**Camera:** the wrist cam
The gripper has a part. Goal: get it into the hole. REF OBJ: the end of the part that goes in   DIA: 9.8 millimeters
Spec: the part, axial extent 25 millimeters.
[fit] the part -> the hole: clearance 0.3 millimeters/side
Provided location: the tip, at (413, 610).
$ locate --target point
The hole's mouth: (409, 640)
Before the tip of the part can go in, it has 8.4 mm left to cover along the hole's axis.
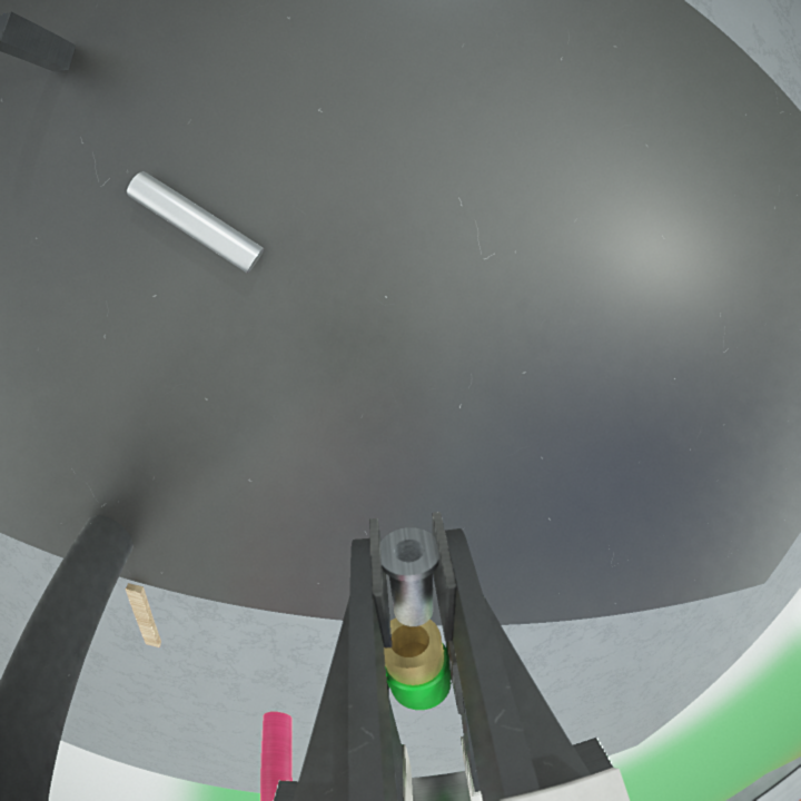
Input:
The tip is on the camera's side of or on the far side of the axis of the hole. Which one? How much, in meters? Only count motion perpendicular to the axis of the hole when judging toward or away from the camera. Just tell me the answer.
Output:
far side, 0.004 m
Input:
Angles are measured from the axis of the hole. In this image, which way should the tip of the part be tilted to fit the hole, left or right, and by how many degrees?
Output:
Right, 4 degrees
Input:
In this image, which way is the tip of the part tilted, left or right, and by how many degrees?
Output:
Left, 4 degrees
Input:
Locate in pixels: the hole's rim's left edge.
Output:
(390, 644)
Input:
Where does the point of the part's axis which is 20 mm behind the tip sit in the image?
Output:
(410, 563)
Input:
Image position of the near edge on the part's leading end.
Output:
(417, 625)
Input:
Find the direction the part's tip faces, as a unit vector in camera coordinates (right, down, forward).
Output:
[0.06, 0.87, 0.48]
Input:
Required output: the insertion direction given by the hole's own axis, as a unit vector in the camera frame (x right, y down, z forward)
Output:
[0.12, 0.87, 0.48]
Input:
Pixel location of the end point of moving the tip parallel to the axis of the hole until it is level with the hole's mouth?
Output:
(416, 625)
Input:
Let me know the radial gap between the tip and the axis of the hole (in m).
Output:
0.005 m
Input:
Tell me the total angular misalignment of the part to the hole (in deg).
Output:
4°
